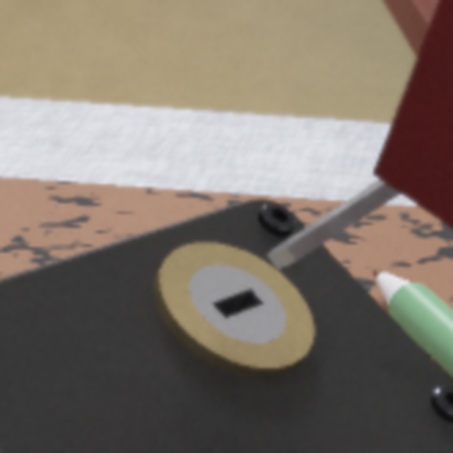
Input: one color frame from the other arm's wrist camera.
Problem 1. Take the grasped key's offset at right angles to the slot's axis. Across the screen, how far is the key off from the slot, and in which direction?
0.9 mm to the right
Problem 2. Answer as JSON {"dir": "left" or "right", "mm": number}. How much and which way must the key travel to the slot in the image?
{"dir": "left", "mm": 0.9}
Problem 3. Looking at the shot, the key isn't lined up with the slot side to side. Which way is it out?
Right
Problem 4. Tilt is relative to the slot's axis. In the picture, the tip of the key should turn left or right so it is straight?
right
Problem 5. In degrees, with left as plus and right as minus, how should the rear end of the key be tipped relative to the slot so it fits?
+24.3°
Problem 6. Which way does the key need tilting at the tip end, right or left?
Right
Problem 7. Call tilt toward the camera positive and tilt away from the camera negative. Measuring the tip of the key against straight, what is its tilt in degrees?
+18.3°
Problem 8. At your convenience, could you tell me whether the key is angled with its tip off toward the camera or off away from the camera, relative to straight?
Toward
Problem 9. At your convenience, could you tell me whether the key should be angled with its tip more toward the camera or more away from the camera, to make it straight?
Away
